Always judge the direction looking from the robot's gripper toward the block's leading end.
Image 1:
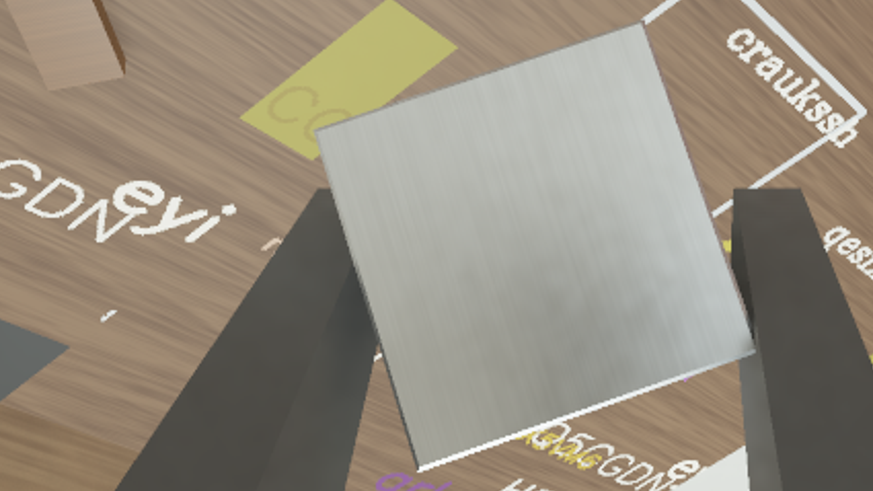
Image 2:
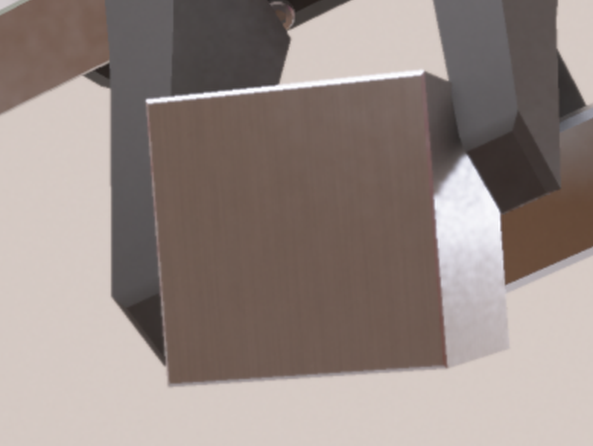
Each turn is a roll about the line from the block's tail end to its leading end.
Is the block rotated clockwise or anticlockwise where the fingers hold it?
Anticlockwise
